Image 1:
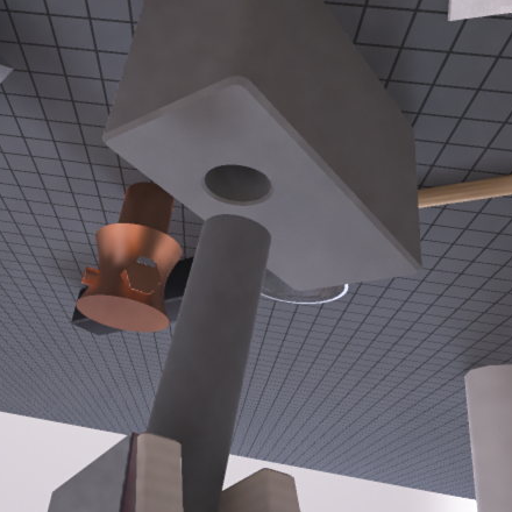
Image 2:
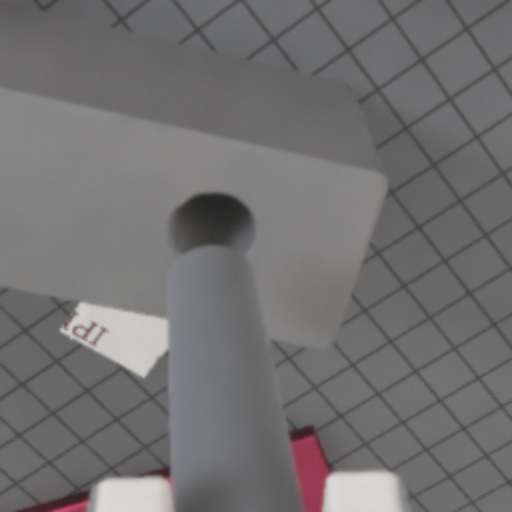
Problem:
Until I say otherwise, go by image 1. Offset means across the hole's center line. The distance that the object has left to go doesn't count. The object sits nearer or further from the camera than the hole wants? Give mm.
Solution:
Nearer, 2 mm.
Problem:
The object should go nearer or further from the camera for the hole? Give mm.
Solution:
Further, 2 mm.
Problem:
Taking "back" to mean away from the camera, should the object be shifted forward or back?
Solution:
back
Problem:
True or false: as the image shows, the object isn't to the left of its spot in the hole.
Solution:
True
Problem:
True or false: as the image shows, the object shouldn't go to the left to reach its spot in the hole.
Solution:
False
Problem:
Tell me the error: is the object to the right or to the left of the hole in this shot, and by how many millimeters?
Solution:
To the right, 1 millimeter
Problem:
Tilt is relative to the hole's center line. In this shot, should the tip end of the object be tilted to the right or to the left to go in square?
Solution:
It should be tilted to the left.
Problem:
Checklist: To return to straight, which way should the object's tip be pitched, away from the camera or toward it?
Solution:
The tip should be pitched 2° toward the camera.
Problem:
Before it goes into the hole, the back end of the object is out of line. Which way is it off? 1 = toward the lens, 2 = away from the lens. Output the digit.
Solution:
1
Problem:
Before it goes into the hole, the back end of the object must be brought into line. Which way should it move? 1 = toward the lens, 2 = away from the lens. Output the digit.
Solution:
2
